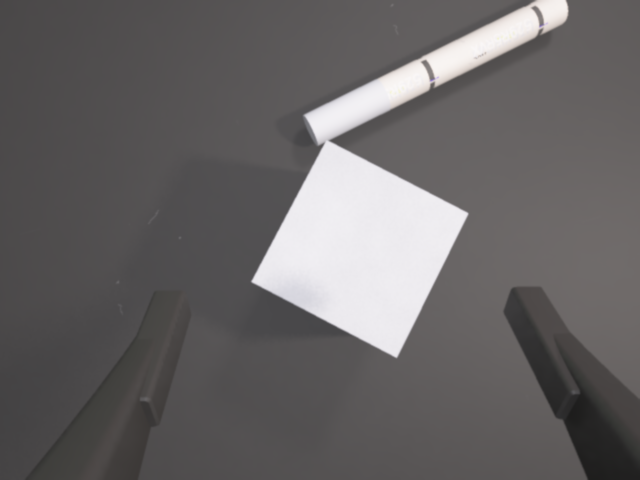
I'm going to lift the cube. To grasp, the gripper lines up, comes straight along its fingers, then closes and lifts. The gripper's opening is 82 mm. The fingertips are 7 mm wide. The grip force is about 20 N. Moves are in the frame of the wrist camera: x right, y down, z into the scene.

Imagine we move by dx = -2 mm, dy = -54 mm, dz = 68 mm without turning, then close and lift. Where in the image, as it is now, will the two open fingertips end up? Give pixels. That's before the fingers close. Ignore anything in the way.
(232, 148) and (432, 147)

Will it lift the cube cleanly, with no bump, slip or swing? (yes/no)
no

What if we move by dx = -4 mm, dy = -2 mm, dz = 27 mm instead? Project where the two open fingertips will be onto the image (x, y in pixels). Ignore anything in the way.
(202, 283) and (460, 281)

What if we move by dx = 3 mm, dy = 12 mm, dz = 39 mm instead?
(230, 321) and (467, 319)

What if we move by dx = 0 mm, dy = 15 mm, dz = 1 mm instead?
(189, 362) and (505, 358)
